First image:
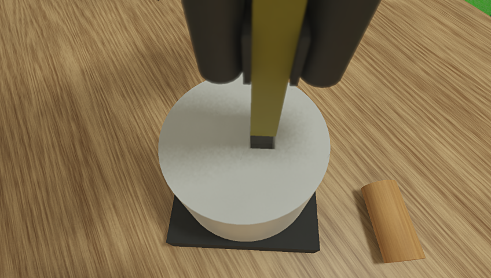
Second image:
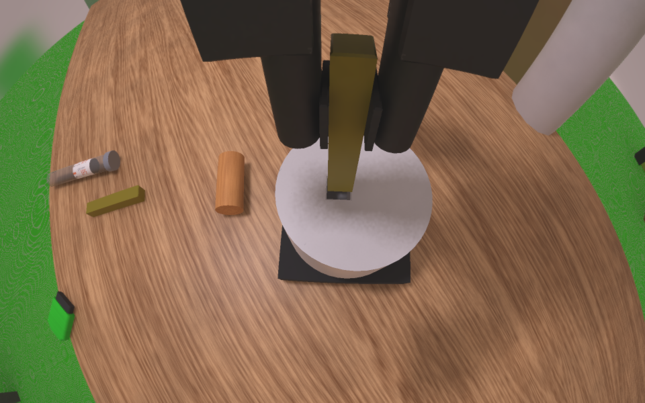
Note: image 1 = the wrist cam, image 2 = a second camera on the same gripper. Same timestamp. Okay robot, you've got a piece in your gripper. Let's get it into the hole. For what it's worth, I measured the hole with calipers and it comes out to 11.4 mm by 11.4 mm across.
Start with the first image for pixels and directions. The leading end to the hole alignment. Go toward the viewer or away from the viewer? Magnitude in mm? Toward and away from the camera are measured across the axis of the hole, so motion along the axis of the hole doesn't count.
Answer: toward, 0.7 mm
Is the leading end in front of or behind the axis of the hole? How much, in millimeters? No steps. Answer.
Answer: behind, 0.7 mm
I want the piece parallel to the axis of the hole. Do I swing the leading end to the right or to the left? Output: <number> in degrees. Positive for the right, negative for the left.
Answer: 1
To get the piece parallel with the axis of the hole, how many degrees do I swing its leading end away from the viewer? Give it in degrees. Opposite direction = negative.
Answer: -4
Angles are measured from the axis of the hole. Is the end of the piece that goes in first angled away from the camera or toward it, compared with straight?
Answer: away
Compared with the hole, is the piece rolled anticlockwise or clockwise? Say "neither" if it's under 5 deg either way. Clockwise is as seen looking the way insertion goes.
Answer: neither
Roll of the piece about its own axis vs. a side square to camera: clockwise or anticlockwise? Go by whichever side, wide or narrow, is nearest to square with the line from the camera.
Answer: anticlockwise
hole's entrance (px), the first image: (262, 137)
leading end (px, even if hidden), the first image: (263, 125)
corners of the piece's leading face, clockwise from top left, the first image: (252, 115), (274, 115), (274, 135), (251, 134)
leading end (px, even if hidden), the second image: (340, 181)
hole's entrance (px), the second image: (338, 188)
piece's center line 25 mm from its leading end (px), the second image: (343, 148)
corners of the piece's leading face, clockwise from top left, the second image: (329, 171), (350, 172), (350, 191), (328, 190)
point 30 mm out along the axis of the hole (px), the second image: (343, 156)
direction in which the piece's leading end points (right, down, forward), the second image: [0.01, 0.42, 0.91]
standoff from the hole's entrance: 9.4 mm
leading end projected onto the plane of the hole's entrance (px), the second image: (338, 189)
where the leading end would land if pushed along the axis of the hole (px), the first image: (262, 135)
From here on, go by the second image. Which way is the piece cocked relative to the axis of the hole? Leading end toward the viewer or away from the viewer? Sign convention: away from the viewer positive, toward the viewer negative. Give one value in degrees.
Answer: -4
